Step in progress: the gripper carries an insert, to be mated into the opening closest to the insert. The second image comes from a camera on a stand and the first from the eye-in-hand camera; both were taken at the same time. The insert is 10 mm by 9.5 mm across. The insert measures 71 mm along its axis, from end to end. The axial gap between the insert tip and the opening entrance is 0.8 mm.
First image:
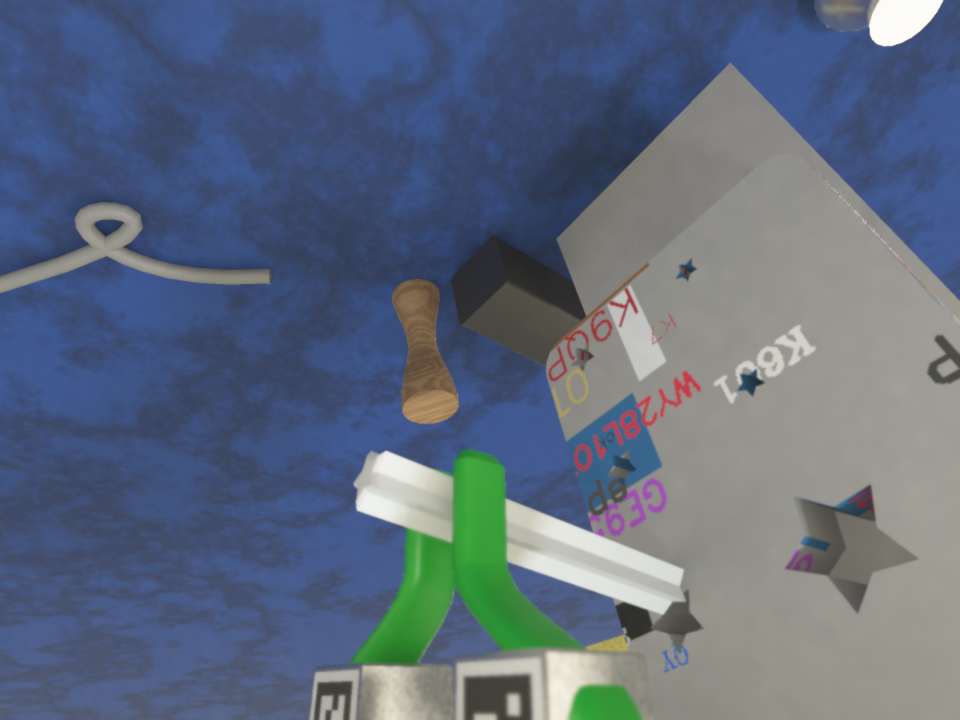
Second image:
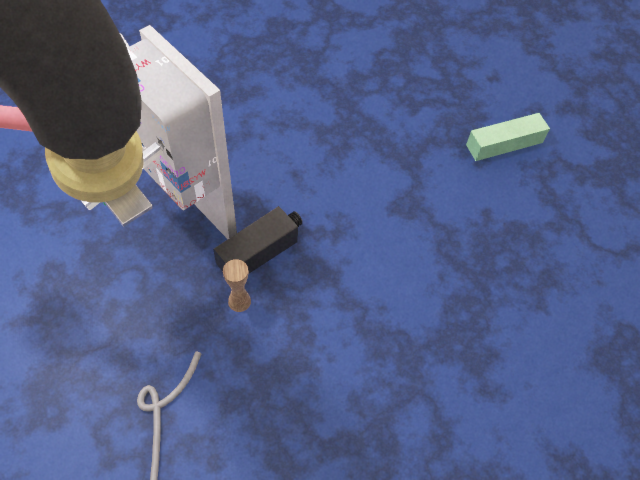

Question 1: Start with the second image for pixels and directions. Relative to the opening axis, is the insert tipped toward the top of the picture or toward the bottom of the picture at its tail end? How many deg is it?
down, 6.6°
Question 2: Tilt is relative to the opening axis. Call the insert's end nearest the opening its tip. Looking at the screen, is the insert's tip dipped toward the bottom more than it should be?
No
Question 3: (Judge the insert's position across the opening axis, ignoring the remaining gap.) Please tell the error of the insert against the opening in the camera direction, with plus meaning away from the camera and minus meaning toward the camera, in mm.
+5 mm
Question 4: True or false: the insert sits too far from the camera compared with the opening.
True
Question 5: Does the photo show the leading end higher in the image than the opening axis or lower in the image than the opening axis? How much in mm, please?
lower, 2 mm
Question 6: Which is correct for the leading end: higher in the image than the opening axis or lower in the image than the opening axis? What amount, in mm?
lower, 2 mm
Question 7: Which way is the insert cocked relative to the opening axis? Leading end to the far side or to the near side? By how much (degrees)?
near side, 6.9°
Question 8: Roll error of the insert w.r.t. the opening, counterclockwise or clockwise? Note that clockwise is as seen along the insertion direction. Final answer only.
clockwise
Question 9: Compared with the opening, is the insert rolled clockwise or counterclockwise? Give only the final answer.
clockwise
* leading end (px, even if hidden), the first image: [670, 588]
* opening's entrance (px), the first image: [675, 617]
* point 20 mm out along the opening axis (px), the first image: [610, 610]
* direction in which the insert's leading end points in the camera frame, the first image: [0.80, 0.41, 0.43]
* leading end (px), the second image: [160, 147]
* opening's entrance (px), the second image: [161, 143]
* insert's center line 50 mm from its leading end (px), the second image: [107, 187]
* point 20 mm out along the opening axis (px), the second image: [138, 156]
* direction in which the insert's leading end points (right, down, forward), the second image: [0.73, -0.64, 0.24]
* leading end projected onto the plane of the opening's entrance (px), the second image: [160, 146]
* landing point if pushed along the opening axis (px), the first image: [672, 589]
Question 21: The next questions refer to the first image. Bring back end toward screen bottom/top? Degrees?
Toward screen bottom, 8.0°
